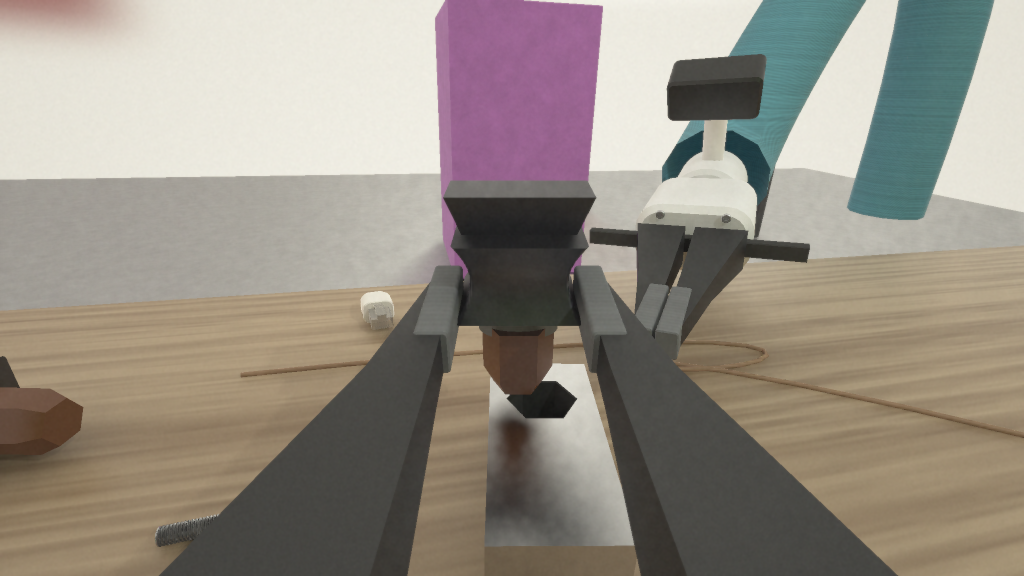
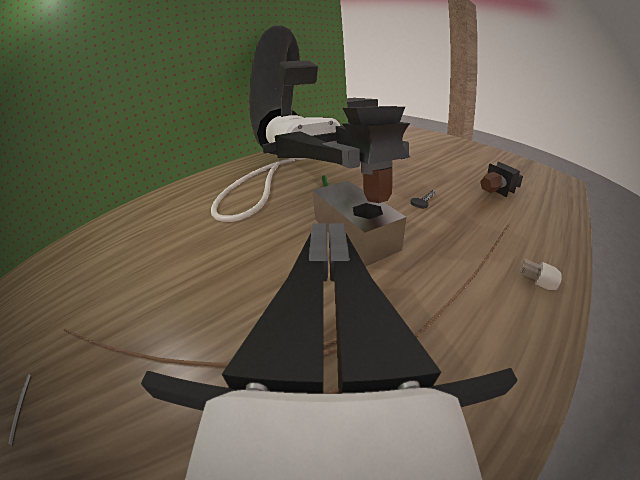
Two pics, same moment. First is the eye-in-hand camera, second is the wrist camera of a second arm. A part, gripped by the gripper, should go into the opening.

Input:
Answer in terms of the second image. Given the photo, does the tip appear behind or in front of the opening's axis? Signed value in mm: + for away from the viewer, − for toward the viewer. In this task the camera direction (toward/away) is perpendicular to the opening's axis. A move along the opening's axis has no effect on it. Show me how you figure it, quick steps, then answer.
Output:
The second image: tip at (377, 198), opening at (367, 210)
The first image: tip at (517, 380), opening at (541, 398)
Let g be the gap along the axis, d the offset away from the second image's camera, and s the offset to the right in the second image
s ≈ 6.9 mm
In the second image it looks 8.8 mm out along the axis: 0.87 g + 0.49 d - 0.01 s = 8.8
In the first image it looks 5.4 mm out along the axis: 0.81 g - 0.51 d + 0.3 s = 5.4
Solving: g = 7.3 mm, d = 5.1 mm
So: 5.1

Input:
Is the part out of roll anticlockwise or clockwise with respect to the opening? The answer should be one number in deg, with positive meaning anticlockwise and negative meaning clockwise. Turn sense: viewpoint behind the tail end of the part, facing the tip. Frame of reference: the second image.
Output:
-1

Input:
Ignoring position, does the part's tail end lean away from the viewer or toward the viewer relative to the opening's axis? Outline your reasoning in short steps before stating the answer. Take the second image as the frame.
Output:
If it were straight, the part would be seen about 63° from end-on
It's seen about 68° from end-on
Its tail end leans 68 - 63 = 5° away from the viewer, so its tip points toward the viewer
So: away

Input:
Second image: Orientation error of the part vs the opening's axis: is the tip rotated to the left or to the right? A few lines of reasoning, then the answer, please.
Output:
Tip at (377, 198)
50 mm back along its center line: (375, 130)
If it were straight, that would be at (378, 131)
The difference has a component of 2.4 px to the left
At about 1.5 px/mm, that's 2.4 / 1.5 = 1.6 mm
Its tail end leans asin(1.6 / 50) = 2° that way, so its tip points to the right
So: right
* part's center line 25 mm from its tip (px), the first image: (518, 317)
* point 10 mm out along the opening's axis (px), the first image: (543, 374)
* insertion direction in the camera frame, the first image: [-0.02, 0.92, 0.39]
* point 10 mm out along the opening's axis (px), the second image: (367, 198)
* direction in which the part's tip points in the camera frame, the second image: [0.09, 0.86, 0.49]
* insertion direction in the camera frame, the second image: [0.07, 0.82, 0.57]
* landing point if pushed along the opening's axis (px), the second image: (377, 207)
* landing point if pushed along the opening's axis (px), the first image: (517, 398)

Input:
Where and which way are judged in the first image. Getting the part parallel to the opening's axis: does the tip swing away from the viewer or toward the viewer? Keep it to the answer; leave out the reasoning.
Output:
toward
